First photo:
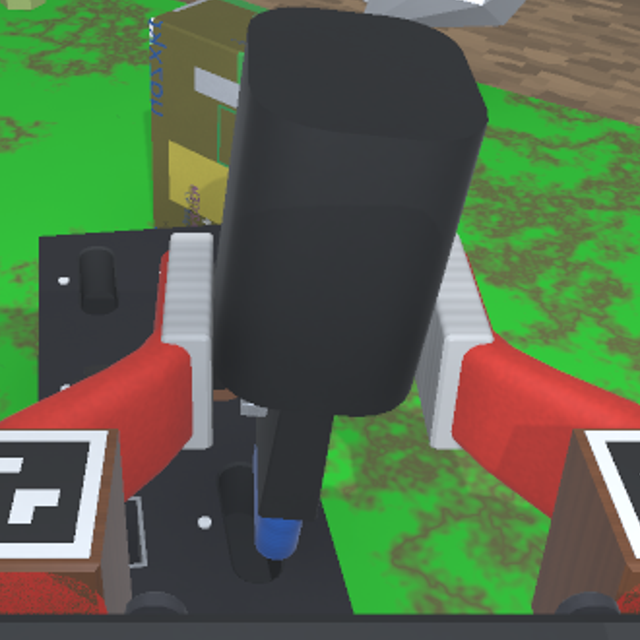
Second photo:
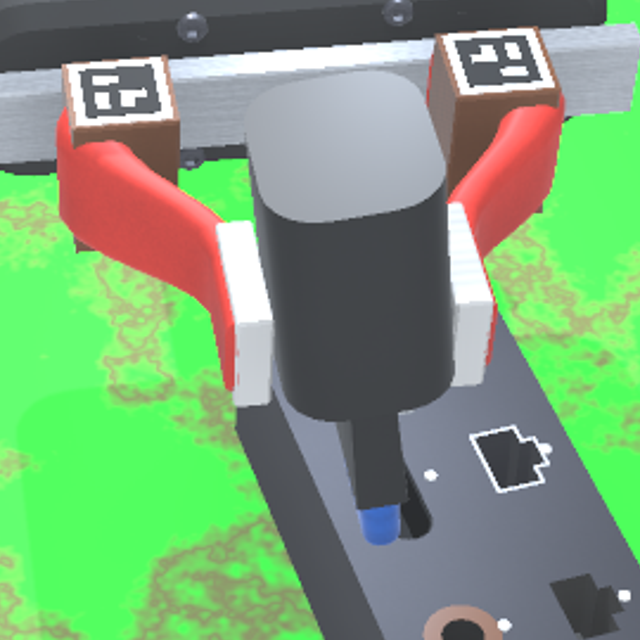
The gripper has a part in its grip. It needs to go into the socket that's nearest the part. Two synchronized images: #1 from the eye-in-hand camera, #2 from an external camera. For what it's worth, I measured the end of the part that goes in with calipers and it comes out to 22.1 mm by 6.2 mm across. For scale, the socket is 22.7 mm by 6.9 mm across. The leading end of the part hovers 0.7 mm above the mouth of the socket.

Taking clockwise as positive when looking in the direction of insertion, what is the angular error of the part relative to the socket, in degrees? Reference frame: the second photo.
9°

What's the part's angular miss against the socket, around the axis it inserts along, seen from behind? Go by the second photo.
9 degrees clockwise

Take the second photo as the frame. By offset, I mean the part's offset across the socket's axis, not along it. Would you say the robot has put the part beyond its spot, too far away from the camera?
No

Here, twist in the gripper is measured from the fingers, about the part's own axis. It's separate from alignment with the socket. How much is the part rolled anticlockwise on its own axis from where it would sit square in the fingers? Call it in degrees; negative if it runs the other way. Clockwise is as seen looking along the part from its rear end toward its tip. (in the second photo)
0

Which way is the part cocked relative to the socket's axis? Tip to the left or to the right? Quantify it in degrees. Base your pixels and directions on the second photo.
6° right
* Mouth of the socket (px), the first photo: (248, 518)
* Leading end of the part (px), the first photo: (273, 502)
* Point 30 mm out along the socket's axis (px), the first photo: (255, 367)
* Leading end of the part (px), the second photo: (372, 497)
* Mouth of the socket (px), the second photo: (391, 485)
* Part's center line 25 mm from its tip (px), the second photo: (363, 389)
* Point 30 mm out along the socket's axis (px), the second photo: (401, 356)
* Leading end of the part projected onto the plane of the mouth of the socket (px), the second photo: (371, 500)
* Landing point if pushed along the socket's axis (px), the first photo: (273, 505)

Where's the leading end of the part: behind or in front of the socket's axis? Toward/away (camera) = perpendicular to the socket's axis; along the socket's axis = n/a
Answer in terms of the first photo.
Behind
